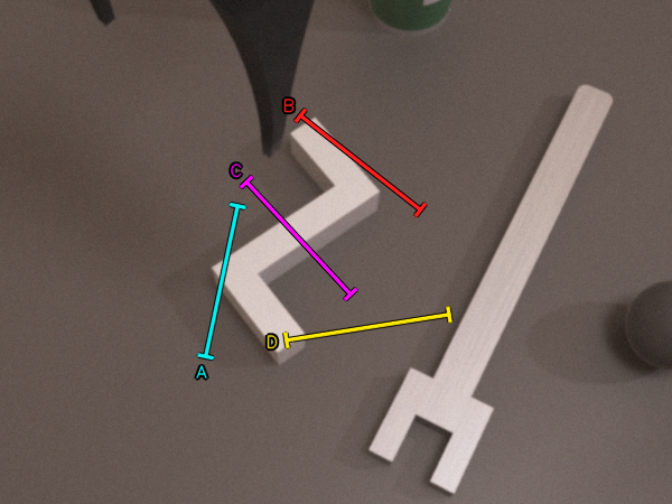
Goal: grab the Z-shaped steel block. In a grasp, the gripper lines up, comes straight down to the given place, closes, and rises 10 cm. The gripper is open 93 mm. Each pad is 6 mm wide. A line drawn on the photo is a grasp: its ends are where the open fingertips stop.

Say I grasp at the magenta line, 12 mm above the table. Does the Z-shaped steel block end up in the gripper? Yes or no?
Yes
